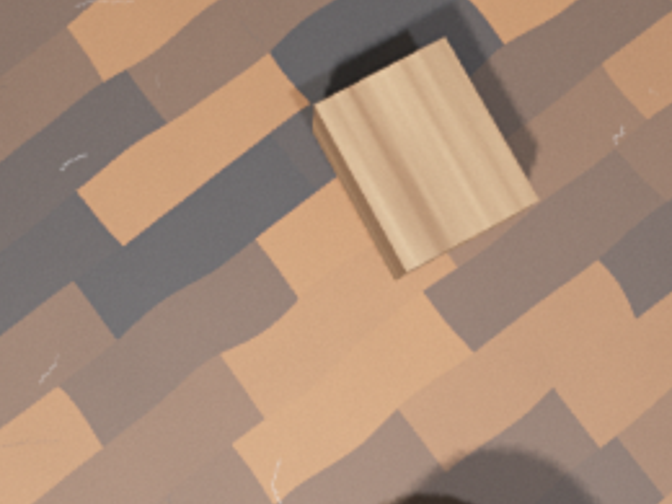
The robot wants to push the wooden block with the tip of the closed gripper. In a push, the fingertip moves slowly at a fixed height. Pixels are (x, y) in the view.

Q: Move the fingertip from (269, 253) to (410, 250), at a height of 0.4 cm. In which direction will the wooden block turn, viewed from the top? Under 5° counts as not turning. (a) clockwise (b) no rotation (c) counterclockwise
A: c

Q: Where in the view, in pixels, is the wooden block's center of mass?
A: (419, 163)
